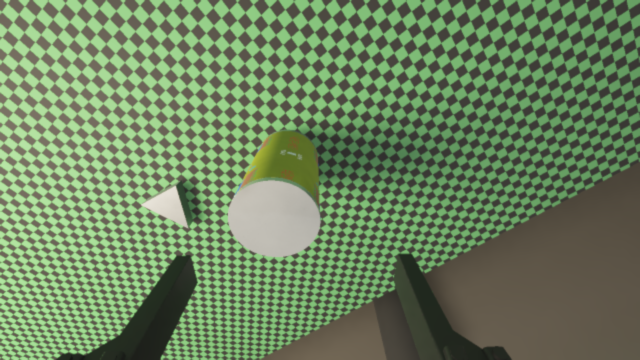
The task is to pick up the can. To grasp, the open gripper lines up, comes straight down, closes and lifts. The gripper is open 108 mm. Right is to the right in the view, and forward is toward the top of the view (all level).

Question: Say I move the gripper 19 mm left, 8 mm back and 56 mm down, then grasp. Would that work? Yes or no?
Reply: Yes
